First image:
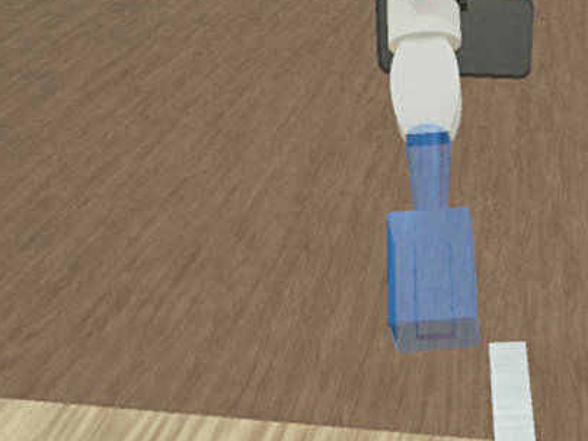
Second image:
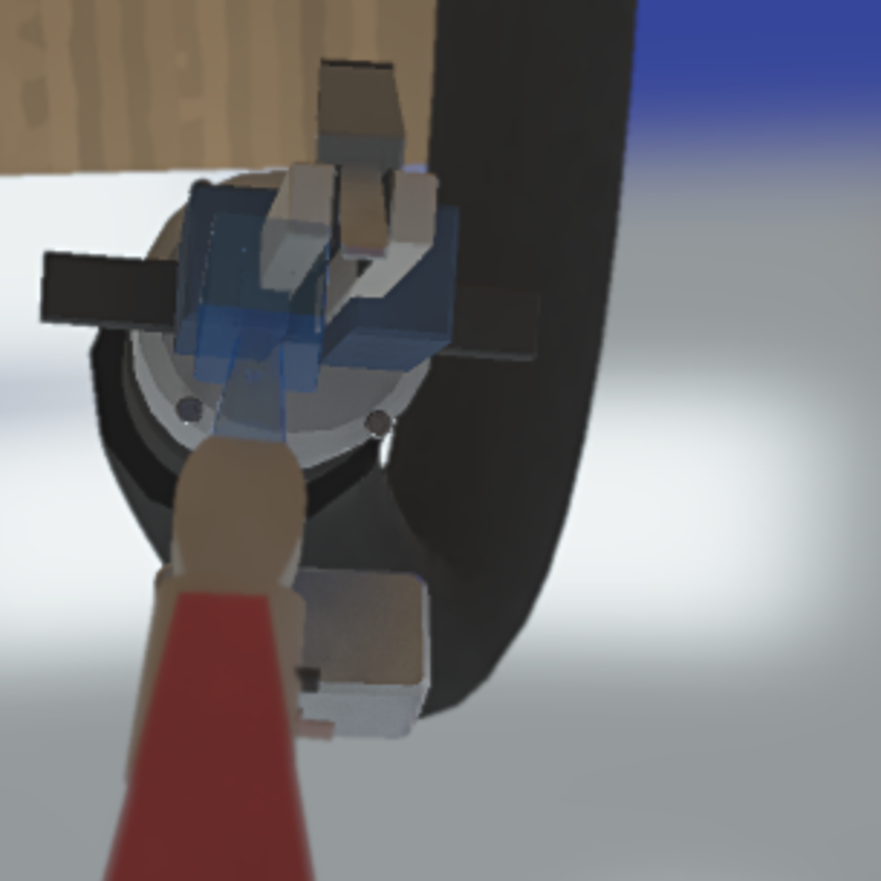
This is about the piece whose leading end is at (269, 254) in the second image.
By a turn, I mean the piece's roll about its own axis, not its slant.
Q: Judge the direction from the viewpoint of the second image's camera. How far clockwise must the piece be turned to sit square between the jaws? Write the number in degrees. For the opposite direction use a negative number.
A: -2
